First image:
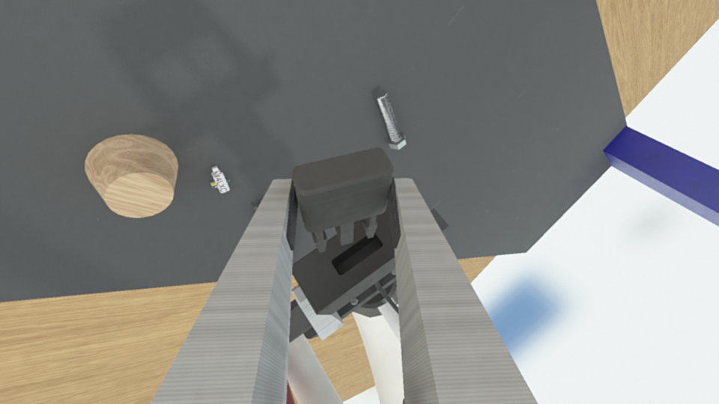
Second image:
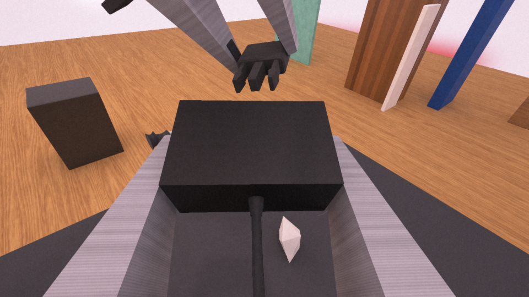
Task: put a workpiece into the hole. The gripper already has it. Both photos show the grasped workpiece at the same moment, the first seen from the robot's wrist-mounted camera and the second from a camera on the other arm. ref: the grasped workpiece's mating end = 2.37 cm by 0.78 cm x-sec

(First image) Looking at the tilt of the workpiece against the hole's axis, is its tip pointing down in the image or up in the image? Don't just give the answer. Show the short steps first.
Tip at (344, 235)
30 mm back along its center line: (343, 190)
If it were straight, that would be at (329, 211)
The difference has a component of 22.3 px up in the image
At about 3.15 px/mm, that's 22.3 / 3.15 = 7.1 mm
Its rear end leans asin(7.1 / 30) = 14° that way, so its tip points down in the image
Final answer: down
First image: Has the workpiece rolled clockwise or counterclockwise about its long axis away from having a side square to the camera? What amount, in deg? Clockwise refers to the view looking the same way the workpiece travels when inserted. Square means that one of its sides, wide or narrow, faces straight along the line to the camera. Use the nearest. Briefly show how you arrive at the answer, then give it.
Across its tip, its midline runs from (316, 243) to (370, 228)
Square to the camera, that would run from (315, 236) to (371, 235)
So it's rolled about 17° counterclockwise
Final answer: 17° counterclockwise
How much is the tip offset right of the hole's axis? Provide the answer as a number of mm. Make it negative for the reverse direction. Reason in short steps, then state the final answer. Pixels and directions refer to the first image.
Tip at (344, 235), hole at (357, 253)
Gap along the axis ≈ 25.9 mm
Pushed straight in, it lands at (351, 249)
Its miss has a component of 5.3 px left
Scale that way ≈ 2.18 px/mm
Offset = 5.3 / 2.18 = 2.4 mm
Final answer: -2.4
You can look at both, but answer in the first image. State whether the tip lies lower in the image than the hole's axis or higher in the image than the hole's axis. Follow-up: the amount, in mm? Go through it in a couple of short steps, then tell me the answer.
Tip at (344, 235), hole at (357, 253)
Gap along the axis ≈ 25.9 mm
Pushed straight in, it lands at (351, 249)
Its miss has a component of 4.2 px up in the image
Scale that way ≈ 2.17 px/mm
Offset = 4.2 / 2.17 = 1.9 mm
Final answer: 1.9 mm higher
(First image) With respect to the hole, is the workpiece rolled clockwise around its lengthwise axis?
yes
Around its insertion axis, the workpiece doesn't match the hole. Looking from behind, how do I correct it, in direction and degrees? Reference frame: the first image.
Counter-clockwise by 15°
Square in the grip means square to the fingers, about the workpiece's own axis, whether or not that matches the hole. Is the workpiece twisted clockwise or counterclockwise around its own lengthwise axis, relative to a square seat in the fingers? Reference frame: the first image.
counterclockwise
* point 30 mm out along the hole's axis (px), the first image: (348, 238)
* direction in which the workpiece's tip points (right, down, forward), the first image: [-0.04, 0.55, 0.83]
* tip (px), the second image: (253, 85)
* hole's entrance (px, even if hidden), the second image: (255, 119)
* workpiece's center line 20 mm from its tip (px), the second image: (261, 66)
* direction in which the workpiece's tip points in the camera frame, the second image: [-0.20, 0.73, -0.66]
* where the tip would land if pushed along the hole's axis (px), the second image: (253, 124)
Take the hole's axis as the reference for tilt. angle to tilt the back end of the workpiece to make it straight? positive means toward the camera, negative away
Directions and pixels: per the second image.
+7°
